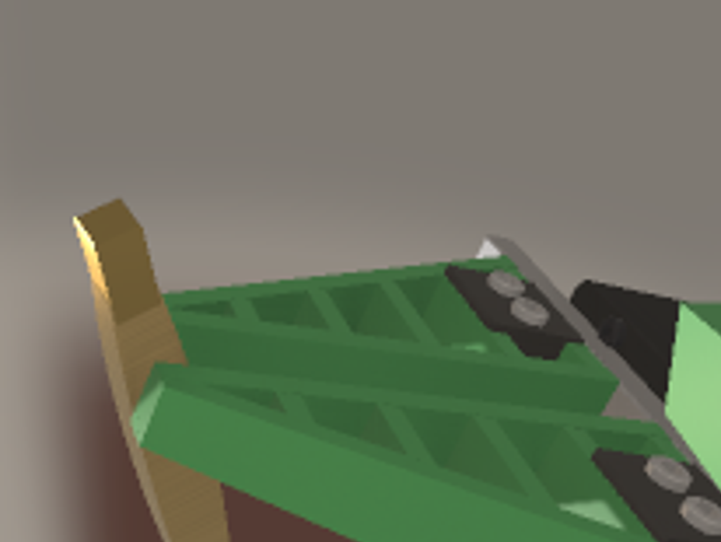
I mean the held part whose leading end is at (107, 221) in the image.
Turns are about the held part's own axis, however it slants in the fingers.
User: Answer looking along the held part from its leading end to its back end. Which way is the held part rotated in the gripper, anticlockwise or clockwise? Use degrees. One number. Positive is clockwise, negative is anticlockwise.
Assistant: -10

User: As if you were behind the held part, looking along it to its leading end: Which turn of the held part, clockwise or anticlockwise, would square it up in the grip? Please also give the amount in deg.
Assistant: anticlockwise, 10°
